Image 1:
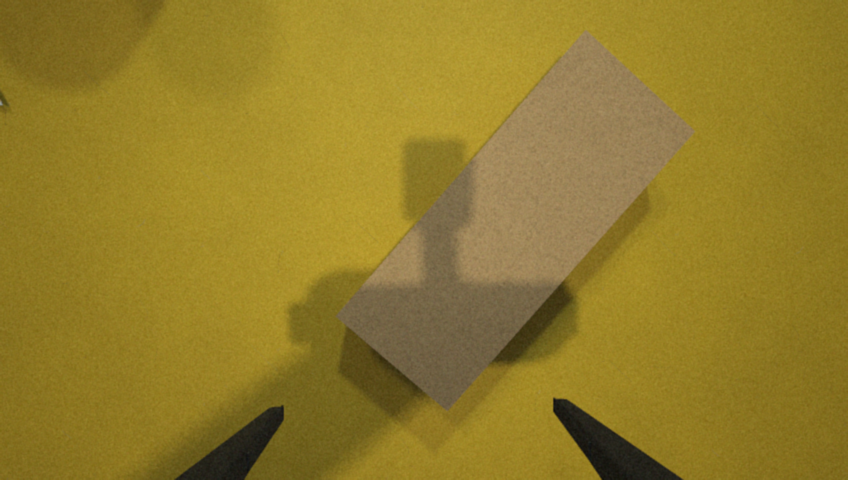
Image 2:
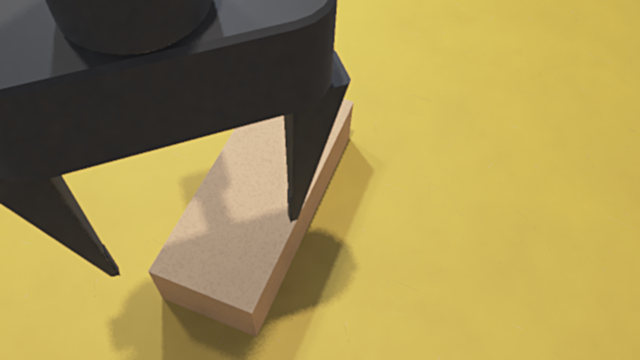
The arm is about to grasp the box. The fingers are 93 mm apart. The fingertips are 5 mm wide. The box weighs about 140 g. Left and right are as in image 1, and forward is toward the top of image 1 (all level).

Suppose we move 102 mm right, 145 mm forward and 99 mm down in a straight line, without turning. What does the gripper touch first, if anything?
The box
